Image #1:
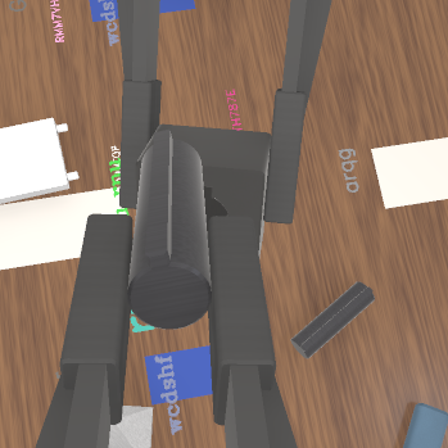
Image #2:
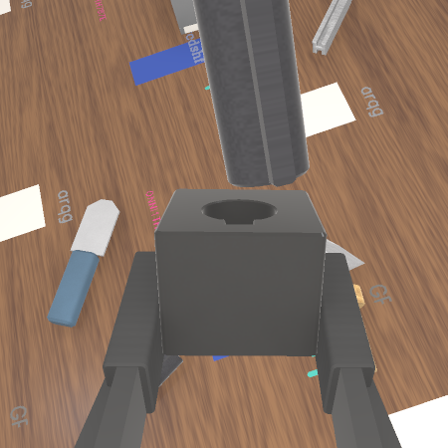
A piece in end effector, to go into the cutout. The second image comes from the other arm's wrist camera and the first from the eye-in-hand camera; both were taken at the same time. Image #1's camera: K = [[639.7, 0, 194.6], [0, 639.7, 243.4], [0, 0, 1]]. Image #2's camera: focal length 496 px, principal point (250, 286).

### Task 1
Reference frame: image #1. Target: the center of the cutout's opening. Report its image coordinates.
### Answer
(199, 221)

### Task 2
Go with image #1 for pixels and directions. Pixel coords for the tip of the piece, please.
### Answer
(171, 166)

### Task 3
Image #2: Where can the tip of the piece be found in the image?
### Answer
(268, 176)

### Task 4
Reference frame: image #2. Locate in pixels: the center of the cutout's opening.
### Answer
(239, 209)

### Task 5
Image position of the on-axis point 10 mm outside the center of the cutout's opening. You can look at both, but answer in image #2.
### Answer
(239, 169)

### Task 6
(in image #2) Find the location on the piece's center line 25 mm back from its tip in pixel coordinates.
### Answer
(246, 36)

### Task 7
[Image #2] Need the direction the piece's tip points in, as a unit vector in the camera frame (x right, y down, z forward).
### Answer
[0.17, 0.90, 0.40]

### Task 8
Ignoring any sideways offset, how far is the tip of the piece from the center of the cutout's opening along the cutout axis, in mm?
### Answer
14 mm

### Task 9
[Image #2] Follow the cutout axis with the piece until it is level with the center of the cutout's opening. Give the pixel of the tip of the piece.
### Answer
(266, 241)

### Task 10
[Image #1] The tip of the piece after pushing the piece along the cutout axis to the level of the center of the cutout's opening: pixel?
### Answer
(180, 147)

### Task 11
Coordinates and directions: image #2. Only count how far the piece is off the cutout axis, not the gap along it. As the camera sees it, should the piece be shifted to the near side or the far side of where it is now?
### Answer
the far side

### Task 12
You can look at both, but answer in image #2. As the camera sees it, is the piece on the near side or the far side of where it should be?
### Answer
the near side

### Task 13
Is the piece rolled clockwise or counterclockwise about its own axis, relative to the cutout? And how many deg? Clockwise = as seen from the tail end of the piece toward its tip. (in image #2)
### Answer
Counterclockwise, 13 degrees

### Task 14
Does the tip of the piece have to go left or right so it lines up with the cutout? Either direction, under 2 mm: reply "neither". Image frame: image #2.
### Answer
Left

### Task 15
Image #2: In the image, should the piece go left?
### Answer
Yes

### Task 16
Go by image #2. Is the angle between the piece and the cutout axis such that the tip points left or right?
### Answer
Right

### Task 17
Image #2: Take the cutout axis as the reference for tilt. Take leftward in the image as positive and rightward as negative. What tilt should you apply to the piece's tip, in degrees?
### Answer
11°

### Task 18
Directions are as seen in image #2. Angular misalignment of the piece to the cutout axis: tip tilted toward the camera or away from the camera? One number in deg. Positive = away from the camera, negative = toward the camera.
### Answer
-1
